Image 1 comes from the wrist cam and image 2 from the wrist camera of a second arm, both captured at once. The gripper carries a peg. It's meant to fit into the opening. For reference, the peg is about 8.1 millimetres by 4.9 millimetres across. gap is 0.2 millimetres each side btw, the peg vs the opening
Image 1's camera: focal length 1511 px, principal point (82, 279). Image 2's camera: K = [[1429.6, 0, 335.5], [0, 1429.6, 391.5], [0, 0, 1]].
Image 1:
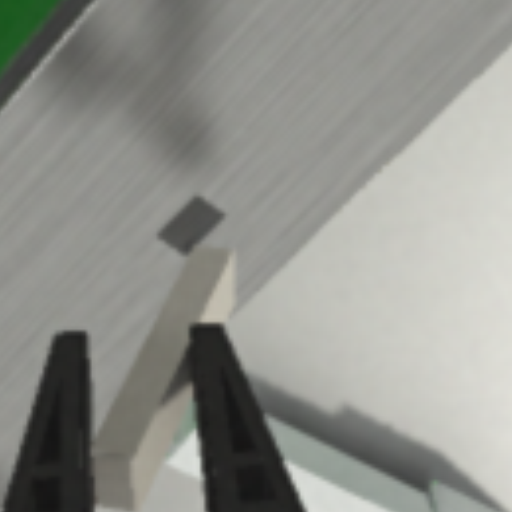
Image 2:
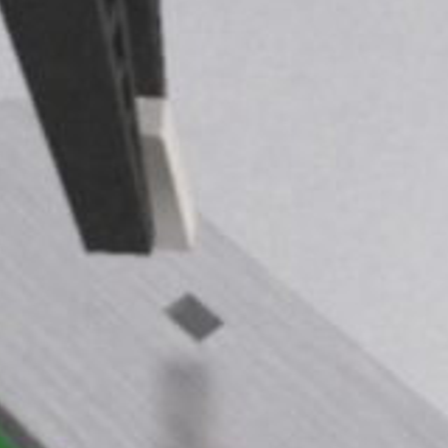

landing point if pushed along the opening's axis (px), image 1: (205, 205)
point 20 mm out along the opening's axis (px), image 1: (201, 310)
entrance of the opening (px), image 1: (190, 225)
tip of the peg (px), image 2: (165, 234)

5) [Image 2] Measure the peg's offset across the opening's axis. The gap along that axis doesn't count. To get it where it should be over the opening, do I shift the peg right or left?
right

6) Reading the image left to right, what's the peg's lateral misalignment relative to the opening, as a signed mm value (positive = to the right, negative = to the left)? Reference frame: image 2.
-2.4 mm
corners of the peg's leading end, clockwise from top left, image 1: (195, 243), (234, 248), (235, 301), (197, 296)
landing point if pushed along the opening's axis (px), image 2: (175, 305)
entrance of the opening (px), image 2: (193, 317)
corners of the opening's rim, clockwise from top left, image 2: (162, 310), (188, 291), (225, 323), (198, 343)
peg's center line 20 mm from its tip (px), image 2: (149, 180)

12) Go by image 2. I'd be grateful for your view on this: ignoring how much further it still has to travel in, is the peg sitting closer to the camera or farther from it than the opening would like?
farther

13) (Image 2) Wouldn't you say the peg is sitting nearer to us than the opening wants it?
No
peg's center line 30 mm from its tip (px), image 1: (140, 427)

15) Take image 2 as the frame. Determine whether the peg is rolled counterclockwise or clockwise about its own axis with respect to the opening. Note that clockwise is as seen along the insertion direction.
counterclockwise

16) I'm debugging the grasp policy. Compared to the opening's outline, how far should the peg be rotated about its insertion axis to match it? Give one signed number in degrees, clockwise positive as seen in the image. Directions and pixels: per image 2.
42°
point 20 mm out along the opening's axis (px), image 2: (182, 229)

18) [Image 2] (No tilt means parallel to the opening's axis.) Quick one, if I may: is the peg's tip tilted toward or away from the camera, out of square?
Away

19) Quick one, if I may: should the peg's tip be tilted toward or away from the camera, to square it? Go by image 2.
Toward
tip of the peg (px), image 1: (215, 272)
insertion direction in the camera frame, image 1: [-0.01, -0.55, 0.83]

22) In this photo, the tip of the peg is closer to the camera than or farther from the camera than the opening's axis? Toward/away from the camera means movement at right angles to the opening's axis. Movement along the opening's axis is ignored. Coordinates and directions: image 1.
closer

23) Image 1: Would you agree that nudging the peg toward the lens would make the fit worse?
Yes
